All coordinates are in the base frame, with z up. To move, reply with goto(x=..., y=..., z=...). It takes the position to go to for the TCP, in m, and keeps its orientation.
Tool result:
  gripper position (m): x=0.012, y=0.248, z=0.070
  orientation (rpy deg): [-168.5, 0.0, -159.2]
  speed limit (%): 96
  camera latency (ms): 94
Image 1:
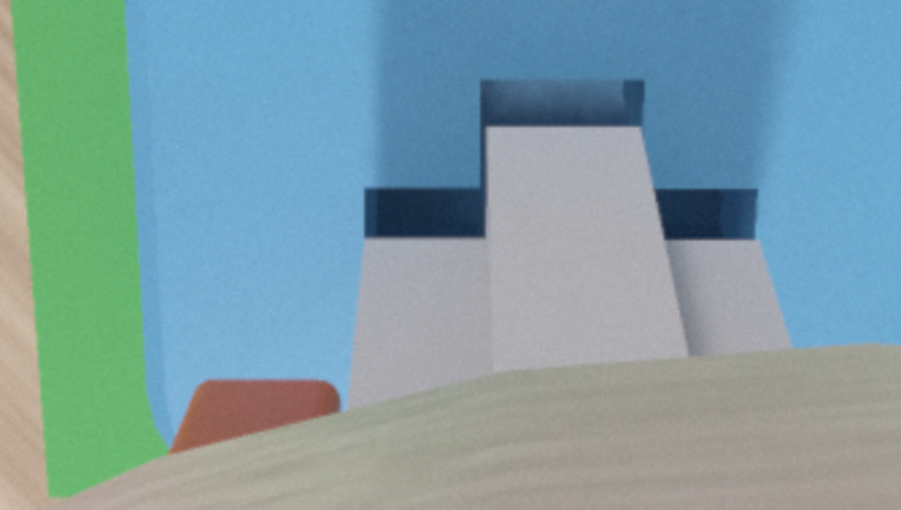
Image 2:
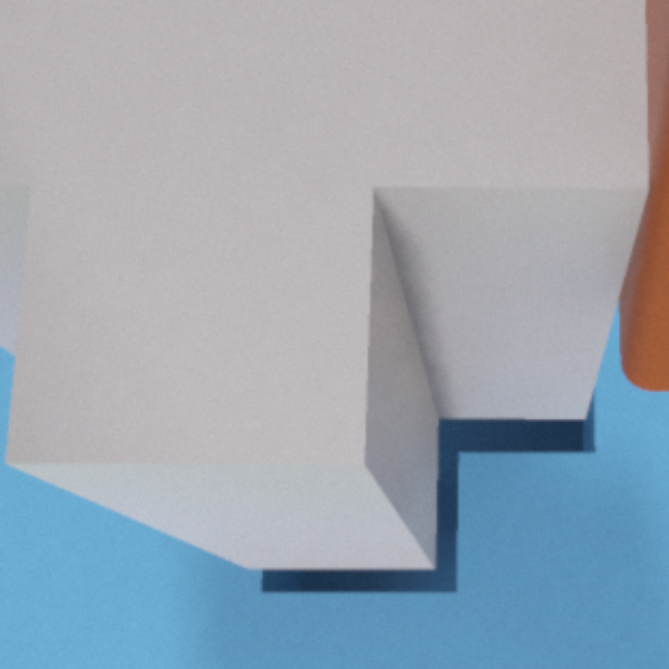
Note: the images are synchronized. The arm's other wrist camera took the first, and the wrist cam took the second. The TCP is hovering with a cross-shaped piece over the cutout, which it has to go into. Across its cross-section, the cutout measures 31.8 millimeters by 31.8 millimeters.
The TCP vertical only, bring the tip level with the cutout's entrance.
goto(x=0.012, y=0.248, z=0.061)
